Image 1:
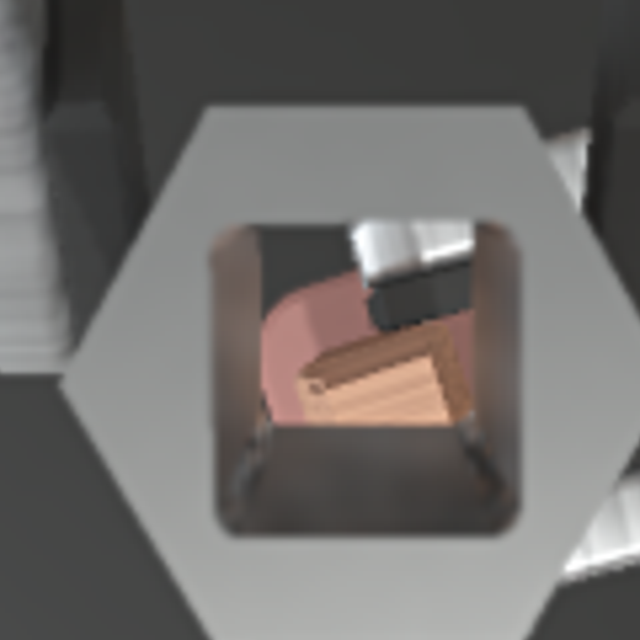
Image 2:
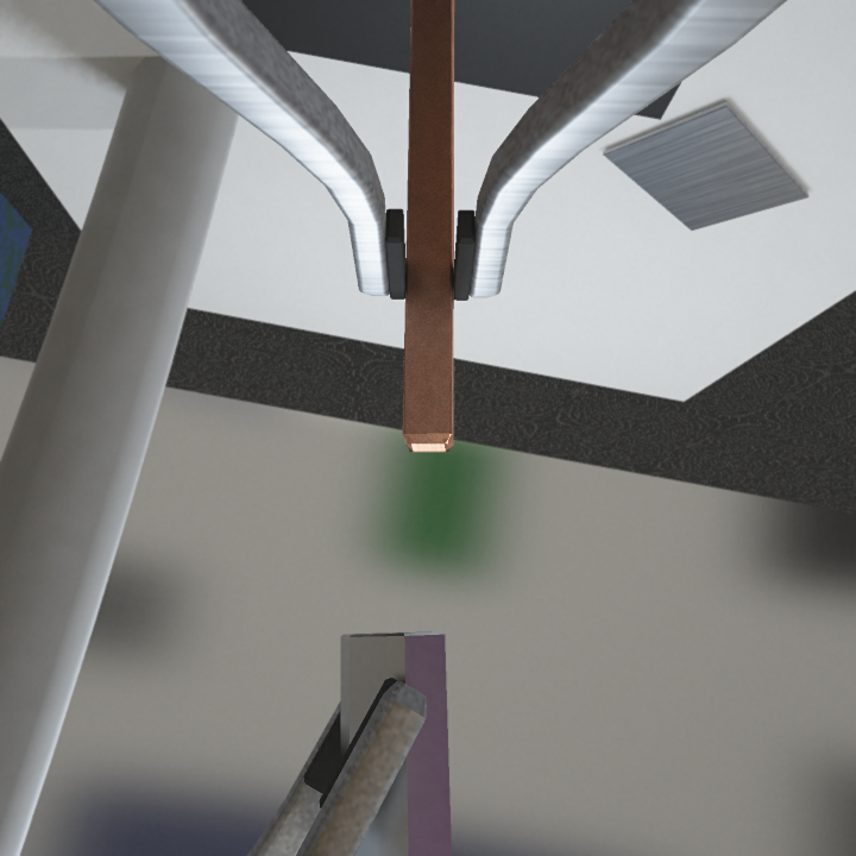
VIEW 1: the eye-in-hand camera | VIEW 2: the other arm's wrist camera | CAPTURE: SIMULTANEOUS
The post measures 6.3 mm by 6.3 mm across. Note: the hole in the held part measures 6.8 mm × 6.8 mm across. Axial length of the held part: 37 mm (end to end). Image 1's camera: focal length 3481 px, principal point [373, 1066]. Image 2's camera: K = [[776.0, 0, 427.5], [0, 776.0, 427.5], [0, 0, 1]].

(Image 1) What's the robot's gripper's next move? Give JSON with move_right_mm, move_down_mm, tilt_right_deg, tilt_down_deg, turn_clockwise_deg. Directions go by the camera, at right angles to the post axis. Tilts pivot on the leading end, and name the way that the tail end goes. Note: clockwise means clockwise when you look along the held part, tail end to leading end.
{"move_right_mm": 1.1, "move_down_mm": 4.1, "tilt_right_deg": 0, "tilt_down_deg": -2, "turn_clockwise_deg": -18}
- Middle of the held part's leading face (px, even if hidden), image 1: [366, 316]
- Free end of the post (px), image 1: [394, 425]
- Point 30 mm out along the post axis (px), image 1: [402, 455]
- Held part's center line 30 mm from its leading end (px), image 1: [366, 366]
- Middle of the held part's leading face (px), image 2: [391, 633]
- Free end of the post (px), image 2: [428, 447]
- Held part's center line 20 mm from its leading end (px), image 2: [394, 811]
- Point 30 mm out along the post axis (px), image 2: [426, 691]
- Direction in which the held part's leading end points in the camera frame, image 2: [-0.03, -0.97, 0.25]
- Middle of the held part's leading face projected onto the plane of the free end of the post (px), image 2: [395, 447]
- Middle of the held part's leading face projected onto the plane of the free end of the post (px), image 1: [366, 317]
